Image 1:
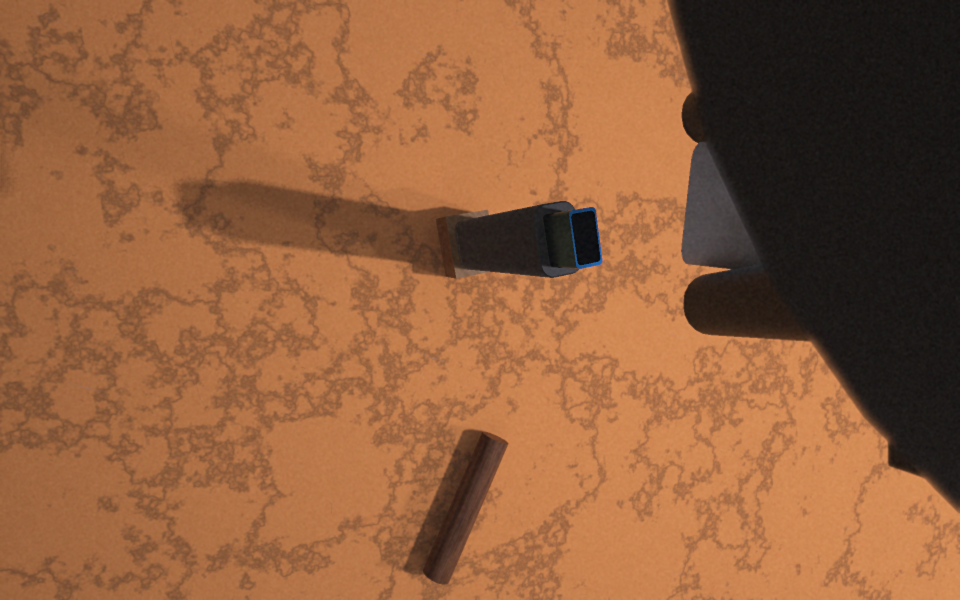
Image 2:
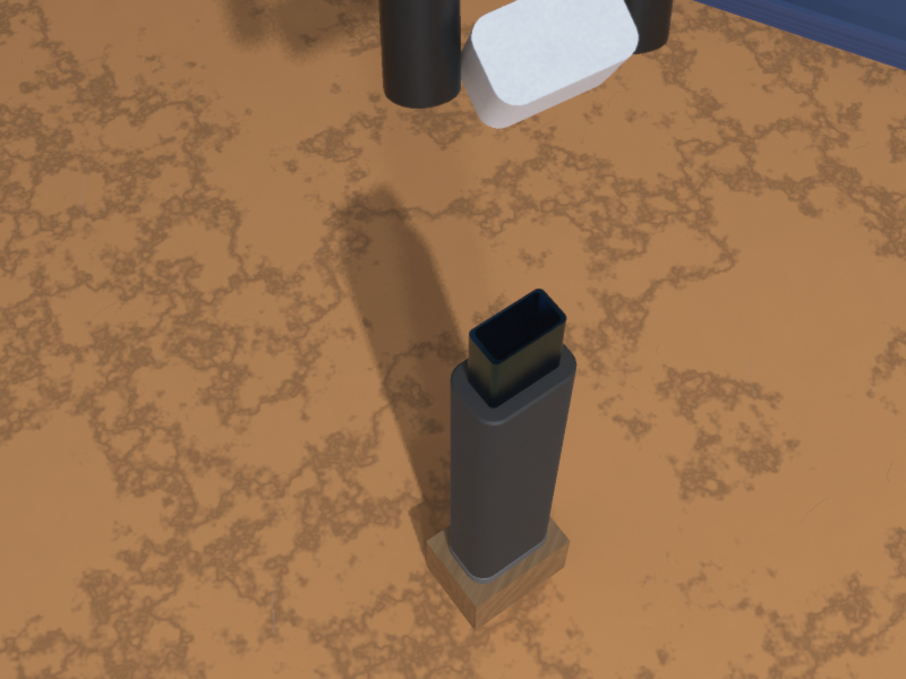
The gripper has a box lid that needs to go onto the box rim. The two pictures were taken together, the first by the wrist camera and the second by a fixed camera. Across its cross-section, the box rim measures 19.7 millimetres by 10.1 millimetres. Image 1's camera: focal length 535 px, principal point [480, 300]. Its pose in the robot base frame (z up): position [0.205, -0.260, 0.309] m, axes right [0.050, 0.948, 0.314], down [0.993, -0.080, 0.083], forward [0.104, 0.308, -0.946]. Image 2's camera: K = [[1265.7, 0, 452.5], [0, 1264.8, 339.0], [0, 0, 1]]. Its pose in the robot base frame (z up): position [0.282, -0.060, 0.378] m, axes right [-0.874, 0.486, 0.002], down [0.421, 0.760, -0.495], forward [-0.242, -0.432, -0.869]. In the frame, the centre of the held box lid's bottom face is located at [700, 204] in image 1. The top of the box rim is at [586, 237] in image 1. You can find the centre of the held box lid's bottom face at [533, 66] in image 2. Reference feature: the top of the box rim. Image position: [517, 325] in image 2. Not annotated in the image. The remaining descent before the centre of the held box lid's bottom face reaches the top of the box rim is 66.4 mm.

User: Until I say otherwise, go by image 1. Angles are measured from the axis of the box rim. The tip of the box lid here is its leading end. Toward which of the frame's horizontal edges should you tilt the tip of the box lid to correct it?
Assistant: Toward the bottom edge
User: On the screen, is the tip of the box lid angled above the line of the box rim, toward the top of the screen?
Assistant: Yes
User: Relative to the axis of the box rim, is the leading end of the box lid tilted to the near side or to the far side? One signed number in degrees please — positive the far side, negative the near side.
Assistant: -28
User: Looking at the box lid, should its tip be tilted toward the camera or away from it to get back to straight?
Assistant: away
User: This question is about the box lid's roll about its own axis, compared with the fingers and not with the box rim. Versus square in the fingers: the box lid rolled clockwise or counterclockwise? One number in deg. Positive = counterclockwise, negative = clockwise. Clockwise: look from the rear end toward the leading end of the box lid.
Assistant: 8
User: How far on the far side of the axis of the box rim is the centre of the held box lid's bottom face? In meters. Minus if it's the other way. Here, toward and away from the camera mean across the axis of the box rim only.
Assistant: -0.0102
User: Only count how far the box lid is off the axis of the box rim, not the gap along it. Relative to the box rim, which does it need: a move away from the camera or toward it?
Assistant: away
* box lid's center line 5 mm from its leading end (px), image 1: [725, 205]
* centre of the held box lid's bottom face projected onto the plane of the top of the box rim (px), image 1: [557, 222]
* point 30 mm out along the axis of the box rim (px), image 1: [639, 235]
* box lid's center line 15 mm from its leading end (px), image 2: [551, 43]
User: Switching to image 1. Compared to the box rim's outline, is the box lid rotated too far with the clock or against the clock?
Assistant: with
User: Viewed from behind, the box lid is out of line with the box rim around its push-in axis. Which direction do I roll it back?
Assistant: Counterclockwise
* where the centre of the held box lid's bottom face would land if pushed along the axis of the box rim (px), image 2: [515, 278]
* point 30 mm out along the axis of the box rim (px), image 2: [525, 245]
